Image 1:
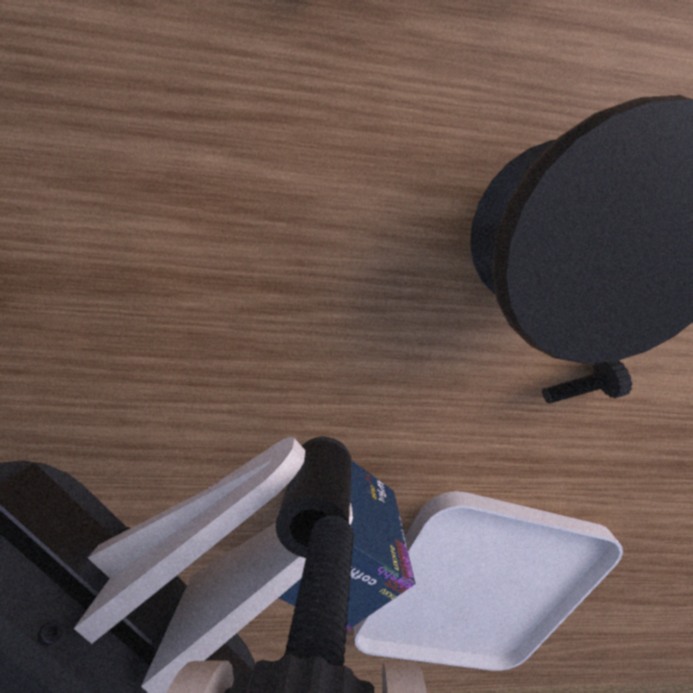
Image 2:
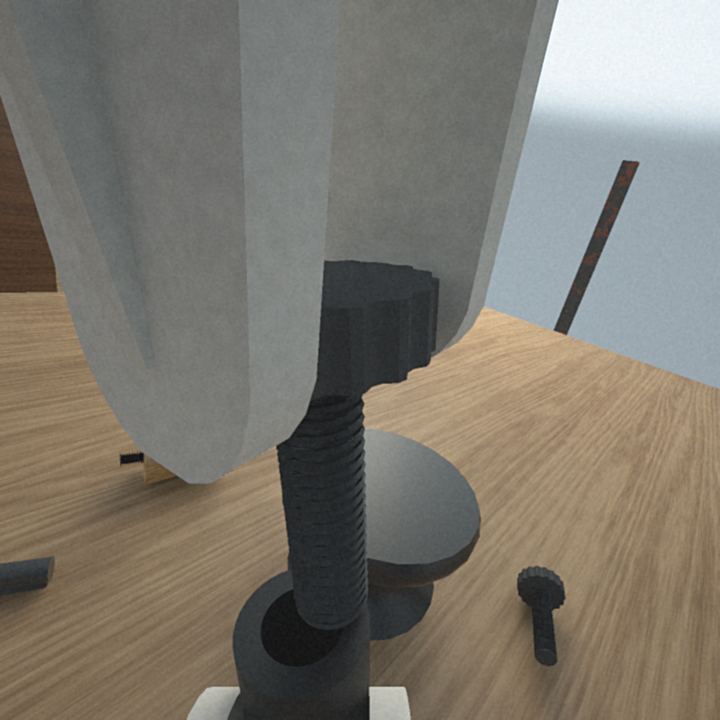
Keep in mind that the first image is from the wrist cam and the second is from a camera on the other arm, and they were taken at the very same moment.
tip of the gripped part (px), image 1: (333, 532)
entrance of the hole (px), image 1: (312, 528)
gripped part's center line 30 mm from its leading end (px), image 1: (312, 671)
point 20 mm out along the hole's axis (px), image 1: (298, 606)
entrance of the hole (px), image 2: (302, 622)
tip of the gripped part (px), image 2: (331, 595)
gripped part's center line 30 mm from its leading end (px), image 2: (318, 400)
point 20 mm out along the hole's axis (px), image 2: (292, 494)
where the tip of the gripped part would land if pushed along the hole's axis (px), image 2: (331, 597)
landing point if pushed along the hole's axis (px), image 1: (333, 531)
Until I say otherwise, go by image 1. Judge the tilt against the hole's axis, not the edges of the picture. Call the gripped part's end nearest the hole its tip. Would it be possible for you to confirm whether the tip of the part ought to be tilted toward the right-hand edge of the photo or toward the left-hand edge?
It ought to be tilted toward the left-hand edge.
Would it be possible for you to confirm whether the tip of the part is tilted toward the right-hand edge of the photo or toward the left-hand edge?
It is tilted toward the right-hand edge.
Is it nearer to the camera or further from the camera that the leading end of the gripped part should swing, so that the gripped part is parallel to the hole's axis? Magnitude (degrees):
further, 1 degree
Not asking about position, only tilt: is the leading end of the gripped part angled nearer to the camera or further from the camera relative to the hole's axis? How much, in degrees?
nearer, 1 degree
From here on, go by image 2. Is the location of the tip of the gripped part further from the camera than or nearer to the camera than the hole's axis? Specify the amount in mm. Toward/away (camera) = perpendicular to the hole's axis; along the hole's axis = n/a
further, 2.9 mm
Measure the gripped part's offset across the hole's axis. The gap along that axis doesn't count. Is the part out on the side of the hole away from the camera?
Yes
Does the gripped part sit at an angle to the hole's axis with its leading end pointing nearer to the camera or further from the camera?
further
